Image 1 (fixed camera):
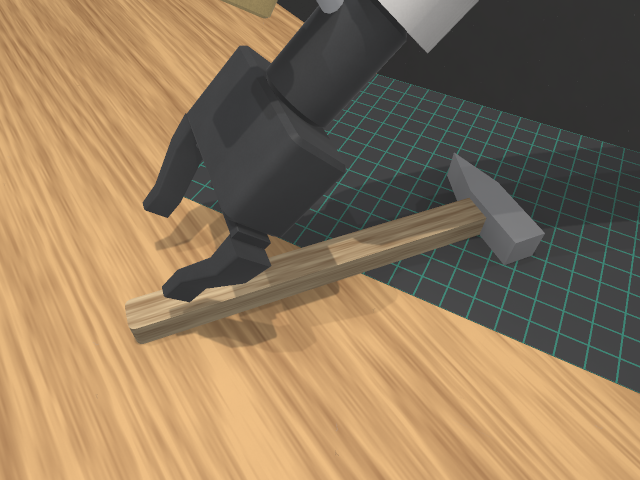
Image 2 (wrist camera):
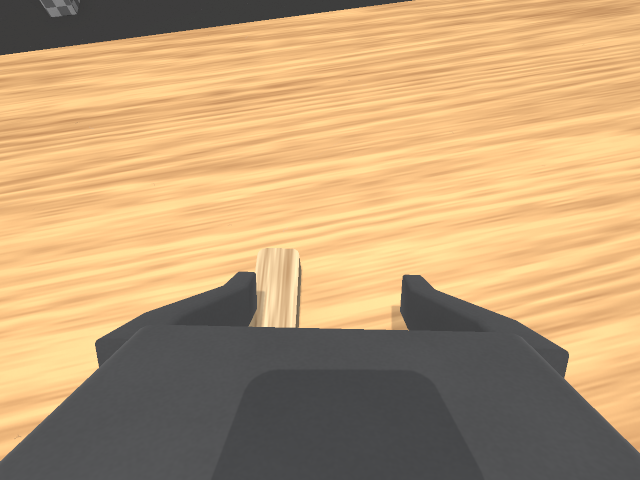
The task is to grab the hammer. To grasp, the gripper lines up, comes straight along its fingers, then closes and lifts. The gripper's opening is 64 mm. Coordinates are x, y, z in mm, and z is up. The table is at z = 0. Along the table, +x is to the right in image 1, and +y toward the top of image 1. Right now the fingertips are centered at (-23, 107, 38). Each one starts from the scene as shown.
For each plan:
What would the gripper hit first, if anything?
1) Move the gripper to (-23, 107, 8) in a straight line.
The hammer
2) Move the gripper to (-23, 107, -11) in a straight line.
The hammer
